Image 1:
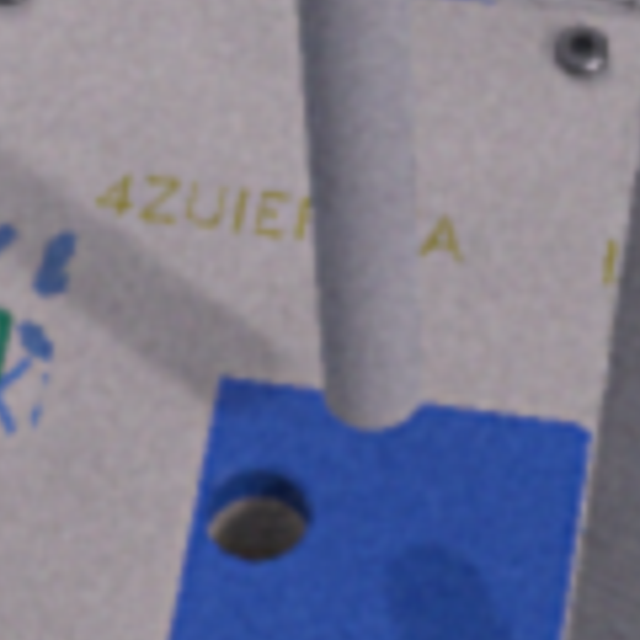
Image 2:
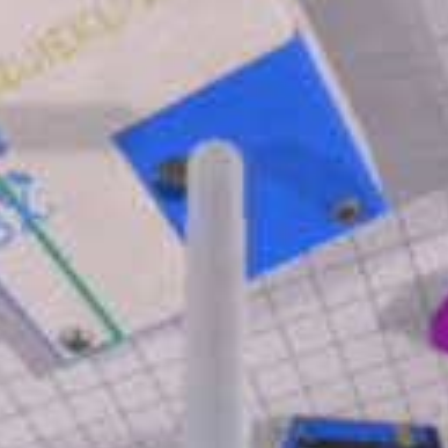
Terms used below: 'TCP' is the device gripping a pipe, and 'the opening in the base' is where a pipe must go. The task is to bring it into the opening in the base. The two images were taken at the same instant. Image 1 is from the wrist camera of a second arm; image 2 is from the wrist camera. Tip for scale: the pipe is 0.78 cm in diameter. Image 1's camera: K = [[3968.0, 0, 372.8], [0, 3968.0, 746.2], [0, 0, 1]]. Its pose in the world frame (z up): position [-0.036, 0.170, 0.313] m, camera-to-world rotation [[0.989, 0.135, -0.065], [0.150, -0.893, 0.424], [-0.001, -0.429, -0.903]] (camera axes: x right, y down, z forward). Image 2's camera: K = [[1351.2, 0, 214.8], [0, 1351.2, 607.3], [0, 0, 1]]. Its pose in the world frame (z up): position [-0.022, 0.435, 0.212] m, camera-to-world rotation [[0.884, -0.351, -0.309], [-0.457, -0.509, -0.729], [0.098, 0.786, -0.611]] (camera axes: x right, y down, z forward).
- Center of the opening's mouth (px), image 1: [256, 512]
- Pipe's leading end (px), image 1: [373, 389]
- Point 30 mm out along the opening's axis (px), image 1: [245, 314]
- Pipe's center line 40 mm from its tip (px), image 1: [354, 37]
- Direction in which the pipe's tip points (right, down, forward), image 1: [0.03, 0.54, 0.84]
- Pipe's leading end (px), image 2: [215, 164]
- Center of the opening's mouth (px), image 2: [179, 181]
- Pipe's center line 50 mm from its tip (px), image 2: [215, 383]
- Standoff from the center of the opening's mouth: 11 mm
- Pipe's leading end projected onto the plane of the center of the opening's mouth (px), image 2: [208, 123]
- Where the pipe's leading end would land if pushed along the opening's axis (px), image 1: [373, 456]
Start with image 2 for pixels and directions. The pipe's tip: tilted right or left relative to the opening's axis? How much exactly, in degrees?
Right, 5.0°
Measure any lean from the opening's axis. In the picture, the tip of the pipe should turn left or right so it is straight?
left
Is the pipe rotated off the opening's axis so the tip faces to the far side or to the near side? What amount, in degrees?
Far side, 5.4°
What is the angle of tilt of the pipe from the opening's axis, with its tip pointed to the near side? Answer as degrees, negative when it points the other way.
-5.4
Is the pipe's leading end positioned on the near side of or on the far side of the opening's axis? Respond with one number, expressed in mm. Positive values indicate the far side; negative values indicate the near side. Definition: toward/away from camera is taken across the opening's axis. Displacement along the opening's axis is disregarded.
-9
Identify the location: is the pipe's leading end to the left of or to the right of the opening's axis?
Right
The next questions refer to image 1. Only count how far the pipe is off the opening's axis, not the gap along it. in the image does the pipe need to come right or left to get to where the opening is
left
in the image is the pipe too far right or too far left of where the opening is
too far right
